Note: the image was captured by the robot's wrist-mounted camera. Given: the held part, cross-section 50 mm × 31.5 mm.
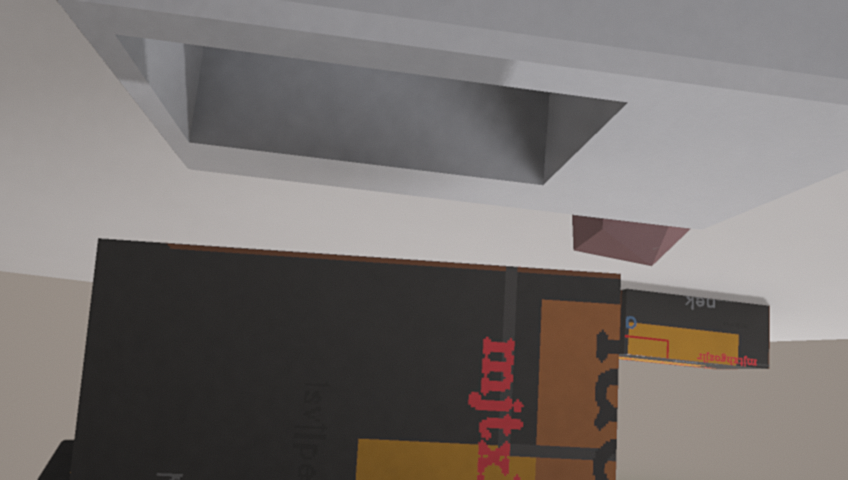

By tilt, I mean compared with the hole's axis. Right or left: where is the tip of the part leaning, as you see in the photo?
left
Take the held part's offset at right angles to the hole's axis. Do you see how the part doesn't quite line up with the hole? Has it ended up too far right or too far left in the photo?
It's ended up too far right.
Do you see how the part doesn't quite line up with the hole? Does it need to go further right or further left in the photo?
It needs to go further left.
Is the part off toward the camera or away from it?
toward
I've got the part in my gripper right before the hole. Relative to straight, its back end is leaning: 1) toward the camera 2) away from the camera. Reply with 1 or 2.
2
